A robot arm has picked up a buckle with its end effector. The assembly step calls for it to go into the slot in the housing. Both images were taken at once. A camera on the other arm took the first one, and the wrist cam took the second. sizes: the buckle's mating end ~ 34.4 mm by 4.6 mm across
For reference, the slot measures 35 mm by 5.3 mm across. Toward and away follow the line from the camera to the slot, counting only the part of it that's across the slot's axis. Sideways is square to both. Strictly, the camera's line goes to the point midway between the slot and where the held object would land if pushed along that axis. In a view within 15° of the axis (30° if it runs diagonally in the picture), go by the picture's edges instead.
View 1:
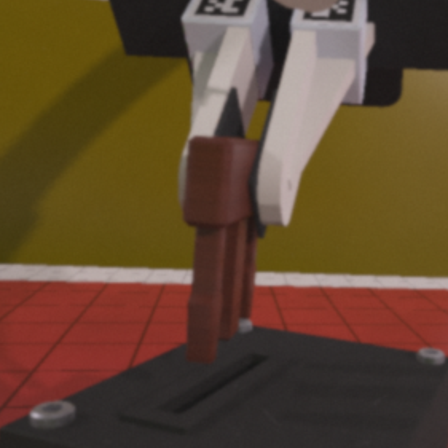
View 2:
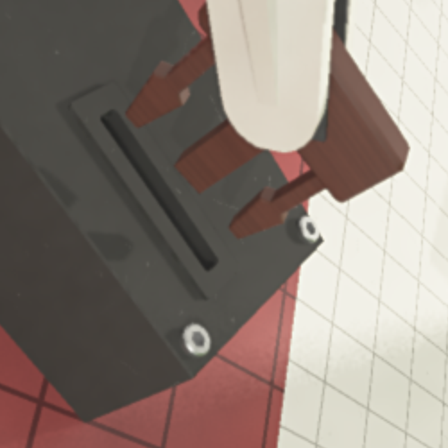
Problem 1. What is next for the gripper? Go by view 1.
Roll the buckle 15° clockwise, as seen from its tail end. Then guide it straight in.
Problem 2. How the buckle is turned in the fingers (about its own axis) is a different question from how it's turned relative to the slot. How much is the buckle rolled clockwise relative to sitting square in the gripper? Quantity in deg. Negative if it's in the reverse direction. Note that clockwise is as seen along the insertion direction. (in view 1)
0
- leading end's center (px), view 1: (222, 335)
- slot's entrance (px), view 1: (220, 379)
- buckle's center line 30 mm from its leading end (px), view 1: (234, 185)
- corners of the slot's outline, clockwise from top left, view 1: (153, 409), (250, 352), (271, 356), (180, 414)
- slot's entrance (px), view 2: (162, 193)
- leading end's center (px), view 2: (189, 174)
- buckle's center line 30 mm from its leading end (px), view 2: (302, 93)
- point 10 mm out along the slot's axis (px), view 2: (192, 171)
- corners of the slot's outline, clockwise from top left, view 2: (97, 116), (114, 107), (220, 261), (207, 273)
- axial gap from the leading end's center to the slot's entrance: 9 mm
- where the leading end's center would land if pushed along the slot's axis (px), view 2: (162, 194)
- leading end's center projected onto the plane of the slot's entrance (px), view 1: (219, 379)
